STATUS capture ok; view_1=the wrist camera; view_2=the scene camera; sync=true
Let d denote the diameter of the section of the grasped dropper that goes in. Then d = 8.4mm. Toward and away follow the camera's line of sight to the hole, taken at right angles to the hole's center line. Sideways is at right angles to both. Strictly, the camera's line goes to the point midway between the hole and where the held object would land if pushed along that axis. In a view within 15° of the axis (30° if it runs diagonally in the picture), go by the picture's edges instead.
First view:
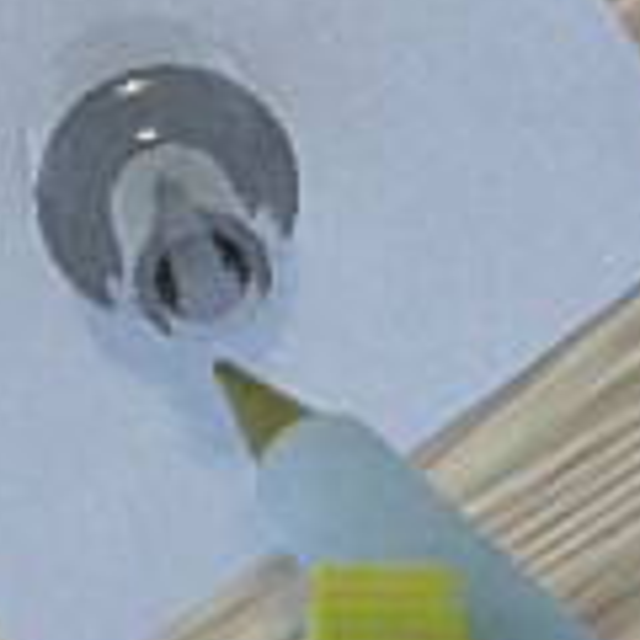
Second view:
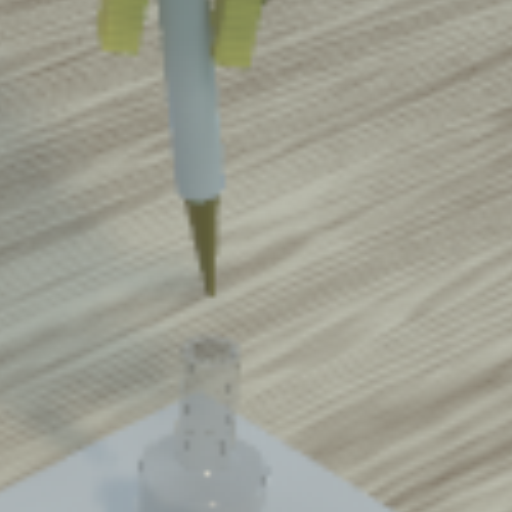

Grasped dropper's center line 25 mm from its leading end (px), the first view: (306, 460)
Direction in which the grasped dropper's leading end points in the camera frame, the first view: [-0.26, -0.20, 0.94]
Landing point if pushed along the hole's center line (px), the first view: (205, 327)
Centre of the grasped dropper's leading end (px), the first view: (220, 367)
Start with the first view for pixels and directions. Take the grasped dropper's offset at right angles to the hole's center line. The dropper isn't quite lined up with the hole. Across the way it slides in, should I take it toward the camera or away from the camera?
toward
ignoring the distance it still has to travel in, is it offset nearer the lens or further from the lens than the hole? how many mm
further from the lens, 4.9 mm
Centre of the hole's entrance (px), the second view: (211, 351)
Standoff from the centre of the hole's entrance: 11.7 mm
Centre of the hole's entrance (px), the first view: (202, 277)
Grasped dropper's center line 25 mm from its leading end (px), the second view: (202, 202)
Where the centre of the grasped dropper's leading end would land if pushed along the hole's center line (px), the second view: (207, 338)
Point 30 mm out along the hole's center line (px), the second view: (219, 237)
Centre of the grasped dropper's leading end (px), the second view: (210, 295)
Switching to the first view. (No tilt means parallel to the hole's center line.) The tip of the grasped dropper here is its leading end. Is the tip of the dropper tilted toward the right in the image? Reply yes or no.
no
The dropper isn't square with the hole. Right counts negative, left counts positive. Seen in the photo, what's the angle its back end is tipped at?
-8.2°
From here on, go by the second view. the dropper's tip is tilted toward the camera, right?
no
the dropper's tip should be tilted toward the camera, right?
yes
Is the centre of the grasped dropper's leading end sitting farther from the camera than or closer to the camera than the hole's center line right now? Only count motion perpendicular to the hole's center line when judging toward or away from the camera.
Farther
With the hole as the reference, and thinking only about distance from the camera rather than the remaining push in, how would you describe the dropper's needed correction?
Closer to the camera
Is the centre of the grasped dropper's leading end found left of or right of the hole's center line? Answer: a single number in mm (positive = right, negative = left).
-1.2
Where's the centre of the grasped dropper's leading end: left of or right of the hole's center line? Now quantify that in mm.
1.2 mm left
